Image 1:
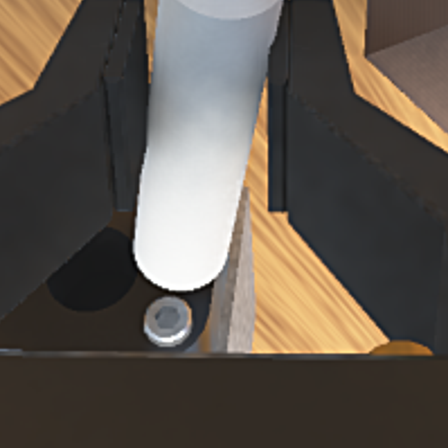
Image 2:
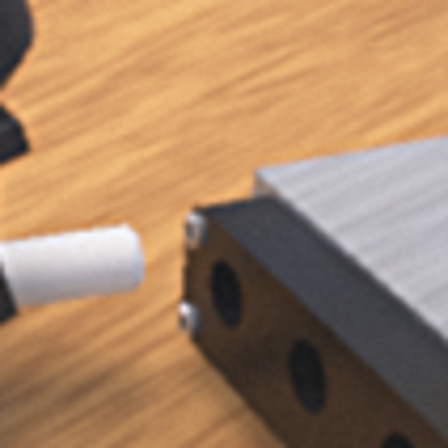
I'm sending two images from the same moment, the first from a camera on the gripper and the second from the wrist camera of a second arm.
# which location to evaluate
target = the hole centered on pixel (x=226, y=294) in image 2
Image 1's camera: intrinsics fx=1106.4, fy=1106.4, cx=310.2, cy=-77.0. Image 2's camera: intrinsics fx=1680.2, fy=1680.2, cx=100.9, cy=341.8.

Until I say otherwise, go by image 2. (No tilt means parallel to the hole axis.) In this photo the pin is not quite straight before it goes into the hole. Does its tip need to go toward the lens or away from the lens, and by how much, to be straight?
Away from the lens, 8°
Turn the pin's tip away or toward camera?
away
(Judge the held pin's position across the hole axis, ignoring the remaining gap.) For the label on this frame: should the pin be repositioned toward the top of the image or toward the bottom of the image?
Bottom
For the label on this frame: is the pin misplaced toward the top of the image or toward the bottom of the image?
Top
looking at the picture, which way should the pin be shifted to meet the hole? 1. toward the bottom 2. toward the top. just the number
1
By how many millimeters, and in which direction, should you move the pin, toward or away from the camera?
10.6 mm toward the camera
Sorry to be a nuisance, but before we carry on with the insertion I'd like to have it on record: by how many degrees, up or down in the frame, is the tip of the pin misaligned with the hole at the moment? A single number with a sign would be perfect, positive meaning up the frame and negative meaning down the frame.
-3°
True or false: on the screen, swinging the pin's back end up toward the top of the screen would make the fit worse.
True
